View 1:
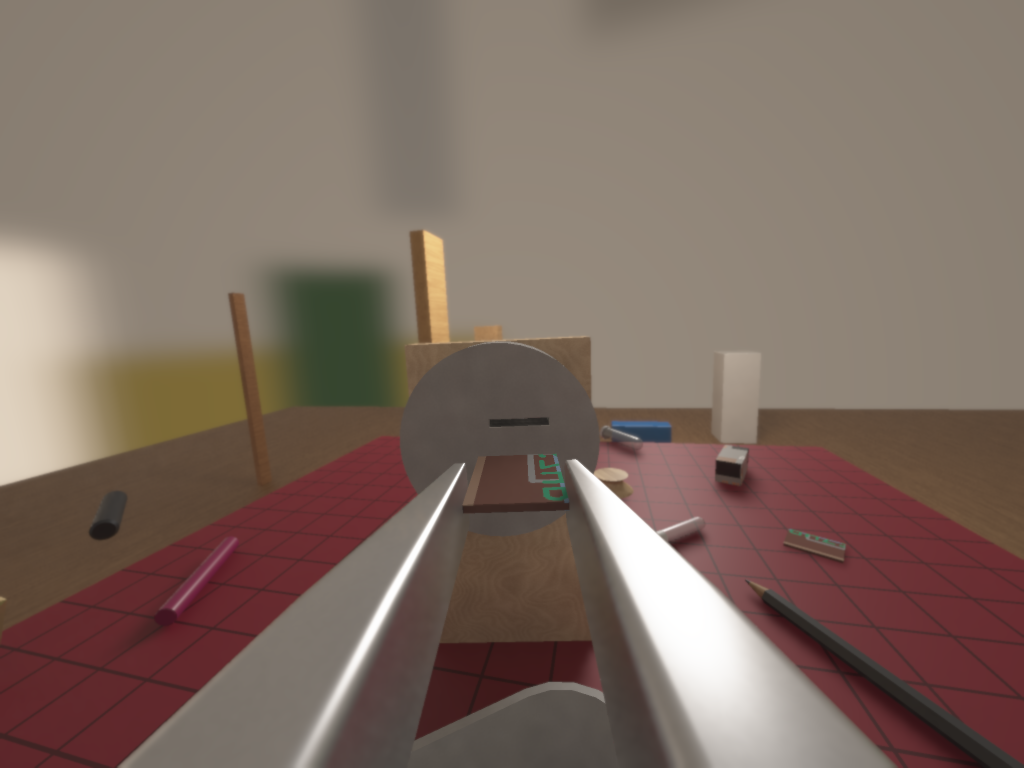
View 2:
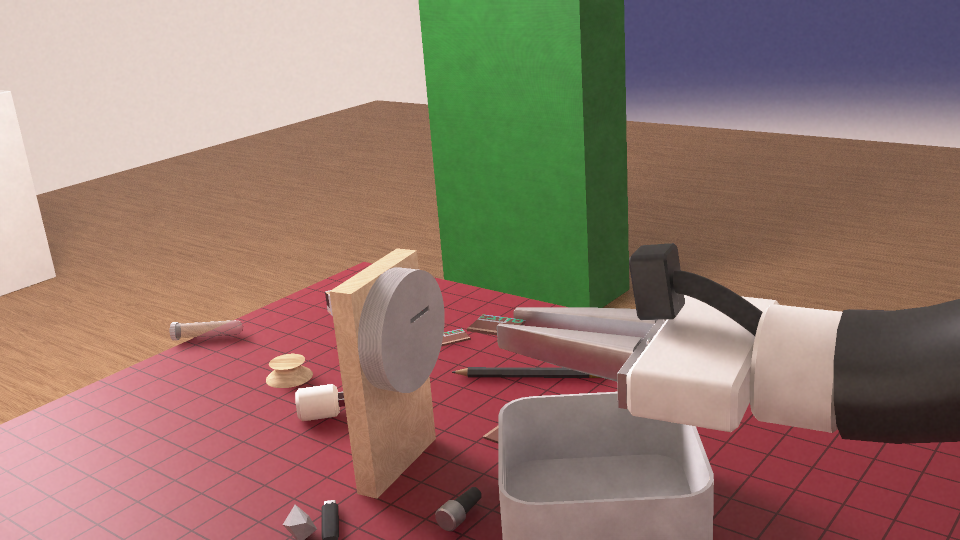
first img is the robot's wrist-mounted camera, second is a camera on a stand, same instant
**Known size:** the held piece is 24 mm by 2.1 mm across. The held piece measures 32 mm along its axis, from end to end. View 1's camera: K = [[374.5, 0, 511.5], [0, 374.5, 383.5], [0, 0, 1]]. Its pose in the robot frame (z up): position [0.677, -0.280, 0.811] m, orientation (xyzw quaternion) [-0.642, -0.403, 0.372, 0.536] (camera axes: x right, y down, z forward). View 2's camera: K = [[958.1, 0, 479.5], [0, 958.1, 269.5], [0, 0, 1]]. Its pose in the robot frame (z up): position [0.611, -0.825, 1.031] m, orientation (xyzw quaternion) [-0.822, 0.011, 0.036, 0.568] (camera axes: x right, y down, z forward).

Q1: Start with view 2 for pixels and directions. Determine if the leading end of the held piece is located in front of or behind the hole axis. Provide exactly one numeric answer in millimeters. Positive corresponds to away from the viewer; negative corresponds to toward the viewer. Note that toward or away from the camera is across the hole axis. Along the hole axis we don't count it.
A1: 0

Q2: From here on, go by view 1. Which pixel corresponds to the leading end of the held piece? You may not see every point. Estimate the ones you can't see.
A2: [517, 458]

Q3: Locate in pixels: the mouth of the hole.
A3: [519, 422]

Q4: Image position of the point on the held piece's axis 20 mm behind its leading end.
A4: [516, 485]

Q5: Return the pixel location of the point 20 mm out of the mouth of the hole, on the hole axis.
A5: [518, 436]

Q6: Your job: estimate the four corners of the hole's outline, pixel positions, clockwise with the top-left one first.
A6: [489, 419], [549, 417], [549, 425], [489, 427]

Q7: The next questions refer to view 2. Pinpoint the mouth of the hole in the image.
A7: [420, 314]

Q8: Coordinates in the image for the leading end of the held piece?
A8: [474, 322]

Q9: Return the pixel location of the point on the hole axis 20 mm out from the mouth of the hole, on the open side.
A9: [445, 318]

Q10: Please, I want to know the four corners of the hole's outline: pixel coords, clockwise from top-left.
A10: [410, 319], [428, 305], [429, 309], [411, 324]

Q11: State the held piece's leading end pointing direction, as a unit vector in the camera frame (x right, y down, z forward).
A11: [-0.89, -0.10, 0.44]

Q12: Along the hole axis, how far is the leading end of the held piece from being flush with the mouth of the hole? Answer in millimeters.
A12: 43 mm

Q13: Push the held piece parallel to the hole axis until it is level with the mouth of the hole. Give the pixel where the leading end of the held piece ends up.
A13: [419, 315]

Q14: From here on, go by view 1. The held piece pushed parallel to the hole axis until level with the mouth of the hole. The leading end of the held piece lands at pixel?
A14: [518, 423]
